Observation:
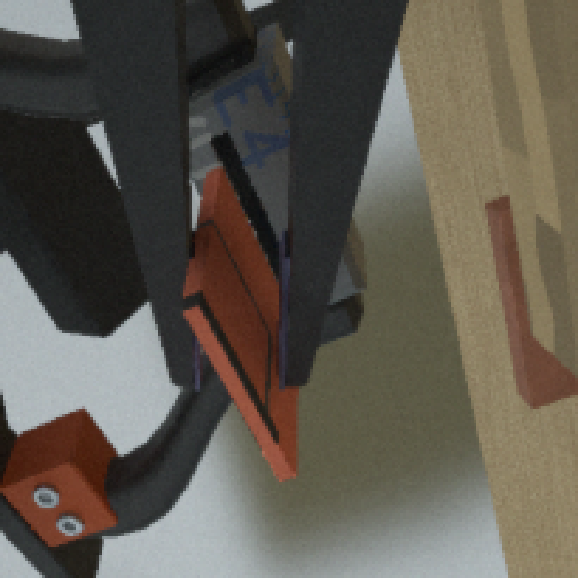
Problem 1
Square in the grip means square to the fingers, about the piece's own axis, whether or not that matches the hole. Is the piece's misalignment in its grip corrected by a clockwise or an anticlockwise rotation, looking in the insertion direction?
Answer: Clockwise
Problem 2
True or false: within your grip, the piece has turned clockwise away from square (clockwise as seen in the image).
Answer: False
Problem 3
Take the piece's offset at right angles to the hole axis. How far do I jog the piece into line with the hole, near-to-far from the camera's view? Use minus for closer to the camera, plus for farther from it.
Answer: +1.8 mm
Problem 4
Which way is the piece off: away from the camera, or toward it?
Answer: toward
